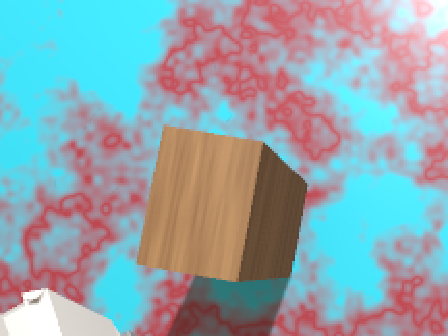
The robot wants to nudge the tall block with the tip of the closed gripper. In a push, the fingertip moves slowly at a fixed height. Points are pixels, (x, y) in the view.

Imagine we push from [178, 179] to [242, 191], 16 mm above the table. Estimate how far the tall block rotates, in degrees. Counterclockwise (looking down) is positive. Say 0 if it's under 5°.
-22
